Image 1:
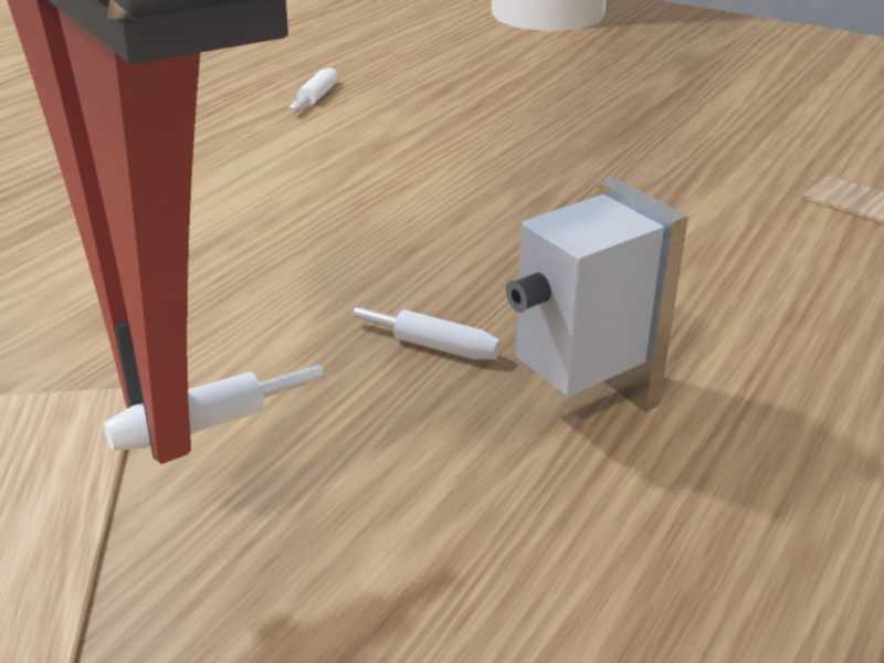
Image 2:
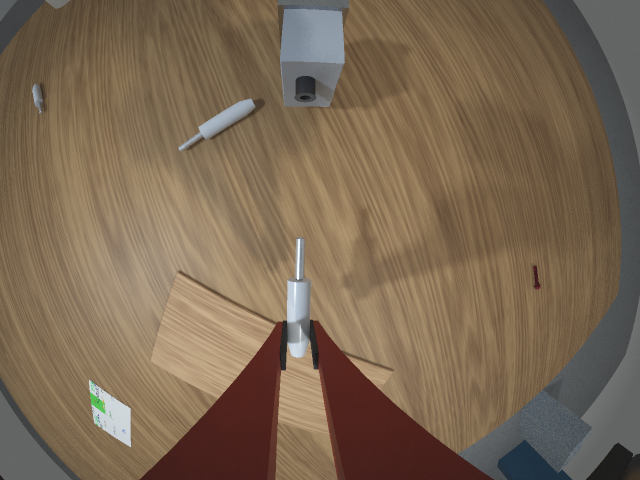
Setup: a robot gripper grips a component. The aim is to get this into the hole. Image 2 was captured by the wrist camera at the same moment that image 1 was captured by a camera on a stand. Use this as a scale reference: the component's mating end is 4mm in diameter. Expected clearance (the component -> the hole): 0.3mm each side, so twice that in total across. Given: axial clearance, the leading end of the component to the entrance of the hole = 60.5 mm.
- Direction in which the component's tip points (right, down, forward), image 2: [0.04, -1.00, -0.07]
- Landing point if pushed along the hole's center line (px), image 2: (301, 99)

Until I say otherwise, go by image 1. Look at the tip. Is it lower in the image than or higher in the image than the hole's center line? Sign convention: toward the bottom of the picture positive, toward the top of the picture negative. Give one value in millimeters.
0.4
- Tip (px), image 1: (322, 371)

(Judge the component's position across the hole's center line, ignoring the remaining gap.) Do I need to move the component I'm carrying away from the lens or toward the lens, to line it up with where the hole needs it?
I need to move it toward the lens.
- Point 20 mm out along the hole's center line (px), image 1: (457, 319)

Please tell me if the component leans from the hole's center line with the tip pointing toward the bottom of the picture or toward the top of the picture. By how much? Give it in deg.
Down, 4°
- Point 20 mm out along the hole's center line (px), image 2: (304, 140)
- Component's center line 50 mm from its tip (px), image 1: (124, 431)
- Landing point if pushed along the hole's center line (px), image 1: (512, 299)
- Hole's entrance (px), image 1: (516, 296)
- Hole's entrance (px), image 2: (305, 97)
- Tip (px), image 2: (300, 237)
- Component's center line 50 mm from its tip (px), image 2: (298, 347)
